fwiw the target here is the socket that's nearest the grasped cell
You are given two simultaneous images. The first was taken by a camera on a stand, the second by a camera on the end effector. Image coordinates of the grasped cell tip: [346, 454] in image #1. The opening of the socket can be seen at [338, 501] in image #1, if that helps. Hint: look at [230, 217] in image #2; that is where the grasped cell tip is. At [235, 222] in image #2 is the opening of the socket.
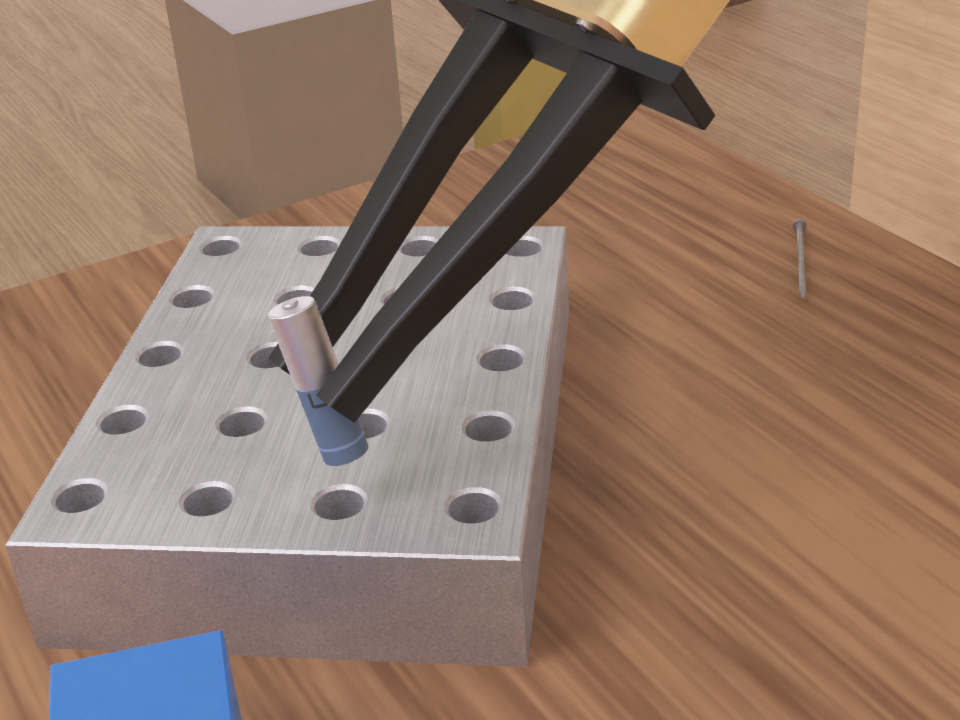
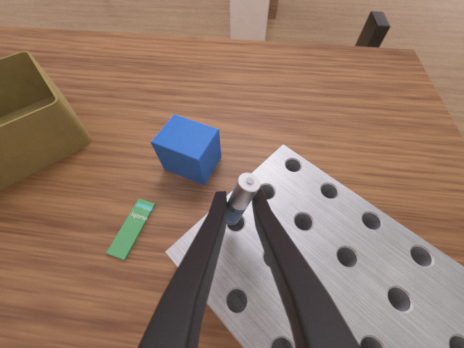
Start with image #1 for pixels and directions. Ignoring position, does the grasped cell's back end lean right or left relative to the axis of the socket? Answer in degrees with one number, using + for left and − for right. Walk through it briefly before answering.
Bottom at [346, 454]
50 mm back along its center line: [290, 306]
If it were straight, that would be at [327, 311]
The difference has a component of 35.6 px left
At about 3.53 px/mm, that's 35.6 / 3.53 = 10.1 mm
Its back end leans asin(10.1 / 50) = 12° that way, so its bottom points right
=> +12
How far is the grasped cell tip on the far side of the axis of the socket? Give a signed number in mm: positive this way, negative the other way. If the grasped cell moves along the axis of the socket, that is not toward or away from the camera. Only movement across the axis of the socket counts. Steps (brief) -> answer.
Image #1: bottom at [346, 454], socket at [338, 501]
Image #2: bottom at [230, 217], socket at [235, 222]
Let g be the gap along the axis, d the offset away from image #1's camera, and s the offset to the right in image #1
s ≈ 4.3 mm
In image #1 it looks 13.8 mm out along the axis: 0.79 g + 0.61 d = 13.8
In image #2 it looks -4.1 mm across the axis (right is positive): 0.89 d - 0.46 s = -4.1
Solving: g = 19.3 mm, d = -2.4 mm
=> -2.4
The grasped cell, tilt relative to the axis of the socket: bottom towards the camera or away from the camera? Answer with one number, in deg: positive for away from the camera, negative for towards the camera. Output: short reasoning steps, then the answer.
If it were straight, the grasped cell would be seen about 54° from end-on
It's seen about 65° from end-on
Its back end leans 65 - 54 = 11° away from the camera, so its bottom points towards the camera
=> -11
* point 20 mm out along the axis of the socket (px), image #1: [331, 449]
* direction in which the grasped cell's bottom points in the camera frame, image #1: [0.28, 0.88, 0.39]
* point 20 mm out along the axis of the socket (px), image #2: [235, 213]
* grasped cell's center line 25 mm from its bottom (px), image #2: [238, 201]
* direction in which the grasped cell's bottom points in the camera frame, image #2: [-0.24, 0.59, 0.77]
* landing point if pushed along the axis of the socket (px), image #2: [230, 225]
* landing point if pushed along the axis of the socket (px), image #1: [353, 504]
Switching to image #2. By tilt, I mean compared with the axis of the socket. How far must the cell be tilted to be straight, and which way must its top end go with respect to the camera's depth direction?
5 degrees, top end toward the camera
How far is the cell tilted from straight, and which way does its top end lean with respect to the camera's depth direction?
5 degrees, top end away from the camera
